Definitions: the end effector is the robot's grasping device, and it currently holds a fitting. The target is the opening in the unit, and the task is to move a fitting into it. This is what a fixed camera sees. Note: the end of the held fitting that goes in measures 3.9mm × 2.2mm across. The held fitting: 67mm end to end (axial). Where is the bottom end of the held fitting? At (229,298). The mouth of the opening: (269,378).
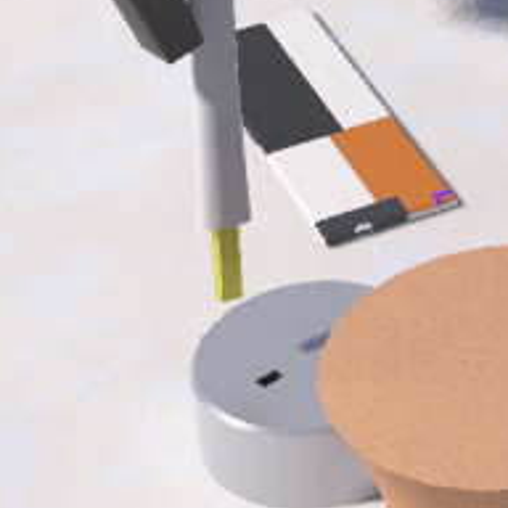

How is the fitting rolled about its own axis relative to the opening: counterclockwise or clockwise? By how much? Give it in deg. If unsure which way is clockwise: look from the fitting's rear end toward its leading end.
Hard to tell from this view: probably between 11° clockwise and 31° counterclockwise. I'd look again from closer, or from another side.
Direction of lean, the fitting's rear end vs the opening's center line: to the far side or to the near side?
Far side
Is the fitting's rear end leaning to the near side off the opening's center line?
No
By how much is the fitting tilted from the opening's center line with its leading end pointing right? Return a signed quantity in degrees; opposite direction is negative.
-3
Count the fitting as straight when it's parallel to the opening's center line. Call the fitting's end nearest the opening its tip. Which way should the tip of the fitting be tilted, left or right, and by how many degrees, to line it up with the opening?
Right, 3 degrees
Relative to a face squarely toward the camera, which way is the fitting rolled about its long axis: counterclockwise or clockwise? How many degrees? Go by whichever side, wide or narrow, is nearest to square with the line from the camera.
Can't tell exactly from this view: probably between 2° counterclockwise and 43° counterclockwise. I'd look again from closer, or from another side.
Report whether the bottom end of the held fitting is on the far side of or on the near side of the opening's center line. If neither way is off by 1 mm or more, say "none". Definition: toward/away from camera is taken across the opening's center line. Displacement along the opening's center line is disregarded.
Far side
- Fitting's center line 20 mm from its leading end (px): (221,179)
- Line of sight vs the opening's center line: 51°
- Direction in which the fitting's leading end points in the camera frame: [0.04, 0.99, 0.11]
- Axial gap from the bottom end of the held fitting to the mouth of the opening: 11.9 mm
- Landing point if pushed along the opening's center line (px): (236,355)
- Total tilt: 23°
